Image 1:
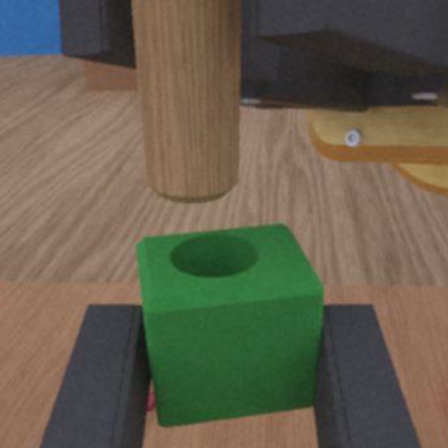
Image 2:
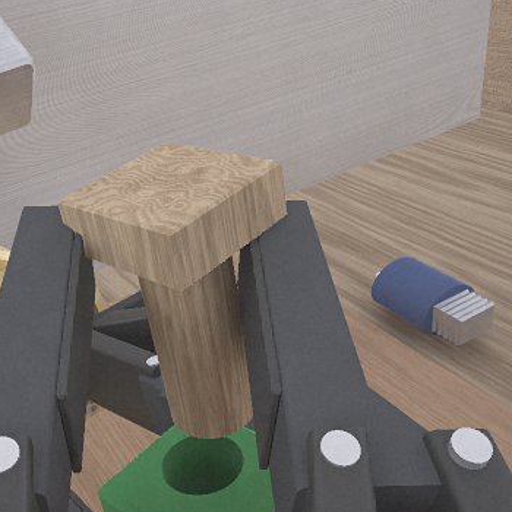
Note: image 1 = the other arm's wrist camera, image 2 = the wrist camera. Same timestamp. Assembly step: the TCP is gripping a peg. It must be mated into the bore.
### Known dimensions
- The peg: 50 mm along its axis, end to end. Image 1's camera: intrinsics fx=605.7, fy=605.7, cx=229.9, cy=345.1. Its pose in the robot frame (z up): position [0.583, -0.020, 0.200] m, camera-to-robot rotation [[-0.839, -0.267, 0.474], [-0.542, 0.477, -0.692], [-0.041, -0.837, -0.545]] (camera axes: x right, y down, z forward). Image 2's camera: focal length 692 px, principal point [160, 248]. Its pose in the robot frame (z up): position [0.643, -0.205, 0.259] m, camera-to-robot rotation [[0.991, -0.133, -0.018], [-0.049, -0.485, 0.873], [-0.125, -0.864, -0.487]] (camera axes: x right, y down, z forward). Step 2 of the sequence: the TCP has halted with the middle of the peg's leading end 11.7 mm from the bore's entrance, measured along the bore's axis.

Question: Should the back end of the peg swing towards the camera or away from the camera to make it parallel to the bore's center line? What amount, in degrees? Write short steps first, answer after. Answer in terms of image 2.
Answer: If it were straight, the peg would be seen about 49° from end-on
It's seen about 47° from end-on
Its back end leans 49 - 47 = 2° towards the camera, so its tip points away from the camera
So: 2° away
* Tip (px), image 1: [192, 190]
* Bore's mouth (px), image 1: [214, 254]
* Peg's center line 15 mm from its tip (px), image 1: [189, 101]
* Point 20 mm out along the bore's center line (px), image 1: [209, 148]
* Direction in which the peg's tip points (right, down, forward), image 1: [-0.01, 0.81, 0.58]
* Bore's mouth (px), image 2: [202, 462]
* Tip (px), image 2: [214, 415]
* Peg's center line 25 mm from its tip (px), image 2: [193, 309]
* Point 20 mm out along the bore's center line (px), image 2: [186, 384]
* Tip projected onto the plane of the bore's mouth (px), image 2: [223, 459]
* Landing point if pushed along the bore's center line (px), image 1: [196, 249]
